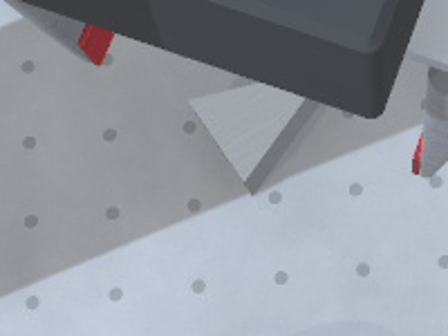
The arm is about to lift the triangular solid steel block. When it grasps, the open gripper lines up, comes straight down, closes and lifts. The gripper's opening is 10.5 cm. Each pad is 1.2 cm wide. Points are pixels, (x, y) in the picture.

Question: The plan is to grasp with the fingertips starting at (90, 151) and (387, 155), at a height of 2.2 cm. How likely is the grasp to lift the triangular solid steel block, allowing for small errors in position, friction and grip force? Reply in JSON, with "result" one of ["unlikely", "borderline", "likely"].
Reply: {"result": "borderline"}
